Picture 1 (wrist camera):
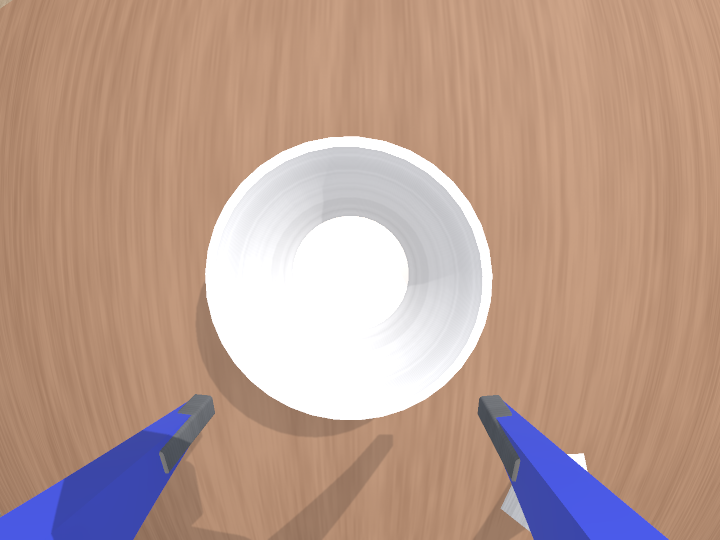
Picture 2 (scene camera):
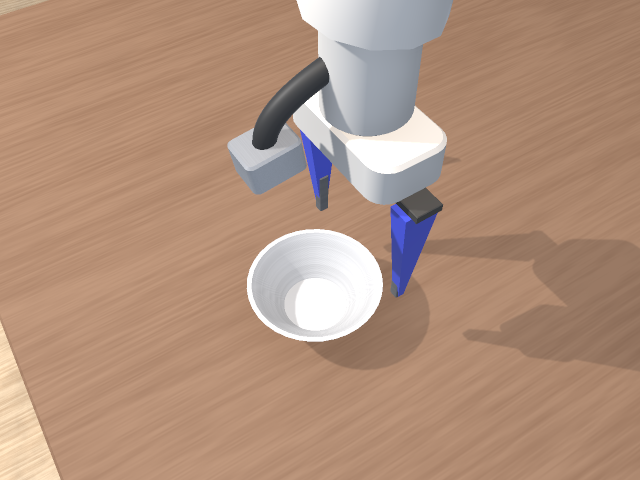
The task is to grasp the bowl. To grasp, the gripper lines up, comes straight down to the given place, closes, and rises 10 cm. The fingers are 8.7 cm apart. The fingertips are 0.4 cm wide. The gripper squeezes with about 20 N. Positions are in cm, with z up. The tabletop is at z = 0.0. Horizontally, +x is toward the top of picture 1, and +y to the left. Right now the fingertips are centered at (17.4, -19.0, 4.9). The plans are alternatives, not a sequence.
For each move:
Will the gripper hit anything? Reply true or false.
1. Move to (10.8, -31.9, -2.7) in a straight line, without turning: true
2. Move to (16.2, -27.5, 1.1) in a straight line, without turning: true
